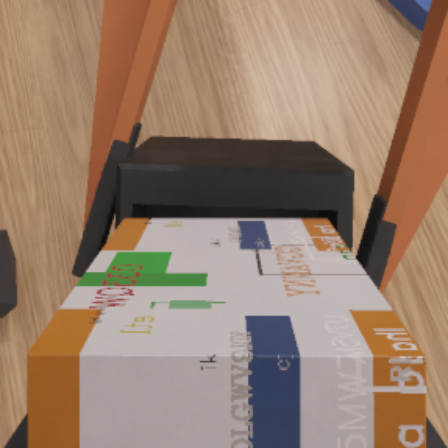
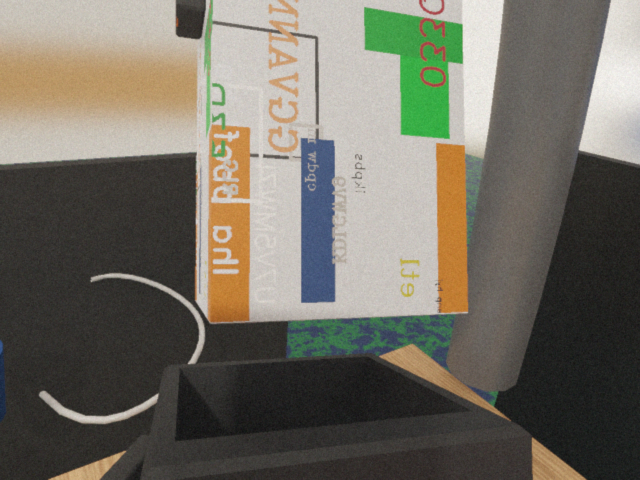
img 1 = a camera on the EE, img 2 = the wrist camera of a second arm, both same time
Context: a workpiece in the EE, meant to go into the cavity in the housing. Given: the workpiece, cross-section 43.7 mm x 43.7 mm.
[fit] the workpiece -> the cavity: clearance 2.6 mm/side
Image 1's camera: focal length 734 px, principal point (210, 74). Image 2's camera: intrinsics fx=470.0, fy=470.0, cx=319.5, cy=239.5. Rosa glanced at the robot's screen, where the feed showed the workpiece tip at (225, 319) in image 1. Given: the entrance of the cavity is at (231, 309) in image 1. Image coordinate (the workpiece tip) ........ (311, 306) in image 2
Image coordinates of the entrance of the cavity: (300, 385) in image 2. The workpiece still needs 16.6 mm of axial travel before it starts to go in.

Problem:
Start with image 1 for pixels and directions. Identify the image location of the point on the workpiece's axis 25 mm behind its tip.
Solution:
(225, 365)
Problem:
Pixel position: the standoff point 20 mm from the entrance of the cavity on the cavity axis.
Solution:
(232, 339)
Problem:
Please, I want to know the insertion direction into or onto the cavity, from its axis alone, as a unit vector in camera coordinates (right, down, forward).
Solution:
[0.02, 0.00, 1.00]
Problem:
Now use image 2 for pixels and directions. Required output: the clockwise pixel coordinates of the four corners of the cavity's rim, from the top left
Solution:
(179, 367), (367, 356), (472, 410), (174, 441)
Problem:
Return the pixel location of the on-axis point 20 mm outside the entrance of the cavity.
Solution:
(300, 289)
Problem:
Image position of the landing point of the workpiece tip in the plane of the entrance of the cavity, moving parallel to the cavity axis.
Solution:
(311, 389)
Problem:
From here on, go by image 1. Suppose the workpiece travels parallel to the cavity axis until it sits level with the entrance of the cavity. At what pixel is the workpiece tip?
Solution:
(225, 296)
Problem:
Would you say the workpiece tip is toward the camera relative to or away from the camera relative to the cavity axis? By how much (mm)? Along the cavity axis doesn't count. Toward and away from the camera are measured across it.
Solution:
3.1 mm toward
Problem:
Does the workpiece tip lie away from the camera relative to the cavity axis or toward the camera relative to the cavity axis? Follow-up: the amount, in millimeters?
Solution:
3.1 mm toward
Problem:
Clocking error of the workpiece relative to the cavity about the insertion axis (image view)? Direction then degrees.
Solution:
CCW 2 deg
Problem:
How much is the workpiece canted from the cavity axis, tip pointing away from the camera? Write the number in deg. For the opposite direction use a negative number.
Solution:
0
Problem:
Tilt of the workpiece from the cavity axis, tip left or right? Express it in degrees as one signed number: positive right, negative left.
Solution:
0
